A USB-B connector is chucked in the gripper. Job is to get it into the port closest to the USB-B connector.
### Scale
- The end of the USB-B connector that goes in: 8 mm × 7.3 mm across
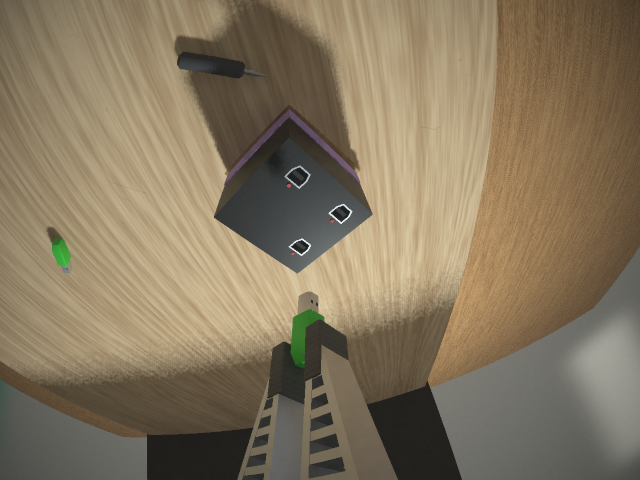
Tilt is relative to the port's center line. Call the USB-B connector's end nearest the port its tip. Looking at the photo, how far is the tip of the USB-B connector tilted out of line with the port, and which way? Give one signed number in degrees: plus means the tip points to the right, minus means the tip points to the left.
6°
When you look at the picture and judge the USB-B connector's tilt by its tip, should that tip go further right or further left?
The tip should go further left.
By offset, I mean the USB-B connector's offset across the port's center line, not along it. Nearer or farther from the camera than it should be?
farther
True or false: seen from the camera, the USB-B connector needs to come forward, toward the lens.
True
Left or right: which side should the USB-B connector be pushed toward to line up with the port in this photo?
left
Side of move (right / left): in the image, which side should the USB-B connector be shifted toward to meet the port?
Left
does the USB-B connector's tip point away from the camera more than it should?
no
